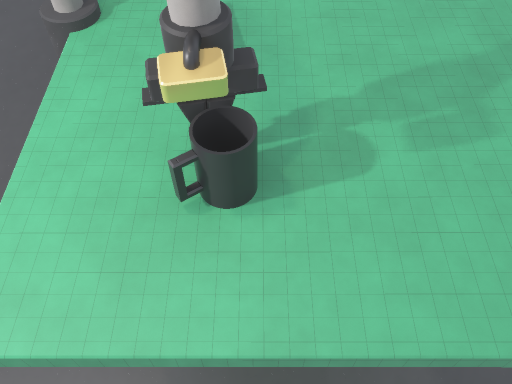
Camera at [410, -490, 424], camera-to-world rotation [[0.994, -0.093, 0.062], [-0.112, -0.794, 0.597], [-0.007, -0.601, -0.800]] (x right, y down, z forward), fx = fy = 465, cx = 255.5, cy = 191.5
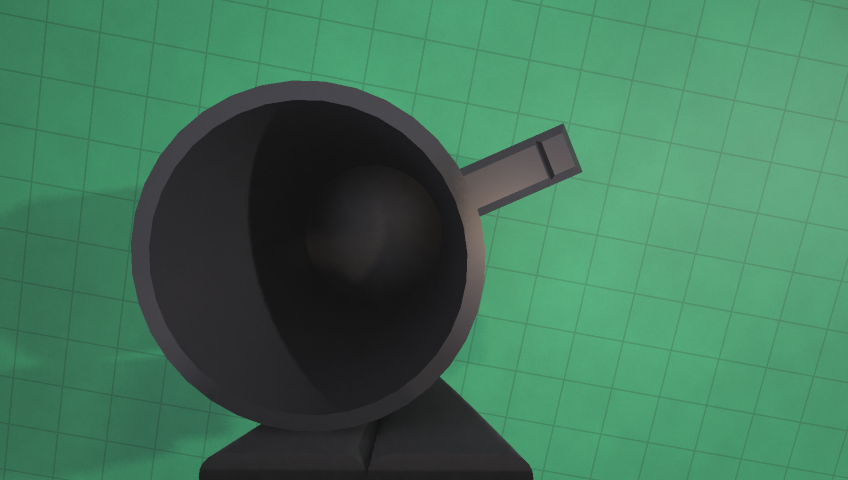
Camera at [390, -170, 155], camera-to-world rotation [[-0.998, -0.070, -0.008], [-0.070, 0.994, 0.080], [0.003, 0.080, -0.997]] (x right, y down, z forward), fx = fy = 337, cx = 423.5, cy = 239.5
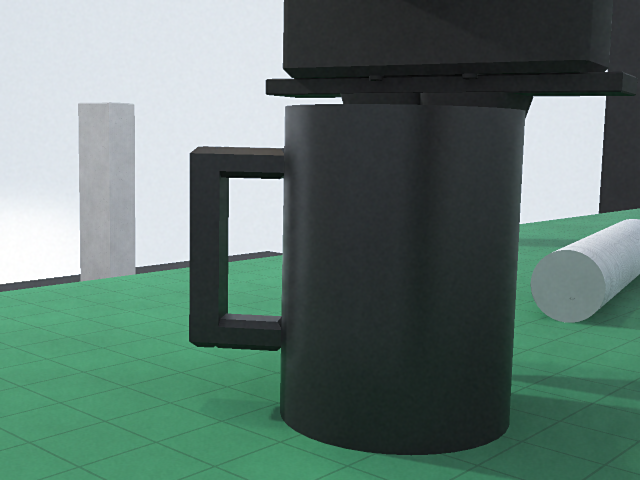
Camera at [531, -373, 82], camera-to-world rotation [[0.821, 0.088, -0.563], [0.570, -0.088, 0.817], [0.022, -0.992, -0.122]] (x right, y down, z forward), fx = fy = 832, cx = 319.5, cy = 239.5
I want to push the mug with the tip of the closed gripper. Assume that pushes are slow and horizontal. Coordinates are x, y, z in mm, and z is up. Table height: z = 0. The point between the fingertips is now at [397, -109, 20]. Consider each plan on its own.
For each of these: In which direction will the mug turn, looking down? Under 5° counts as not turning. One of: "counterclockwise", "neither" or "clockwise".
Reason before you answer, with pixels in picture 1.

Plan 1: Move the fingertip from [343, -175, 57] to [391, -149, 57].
Center of mass: [220, 164]
Path: [159, 168] to [205, 146]
Looking along the push, its line passes 18 mm left of the center of mass.
Pushing on the left turns it clockwise.
Answer: clockwise

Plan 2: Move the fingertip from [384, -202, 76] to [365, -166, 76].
Center of mass: [220, 164]
Path: [198, 174] to [178, 148]
Looking along the push, its line passes 38 mm left of the center of mass.
Pushing on the left turns it clockwise.
Answer: clockwise
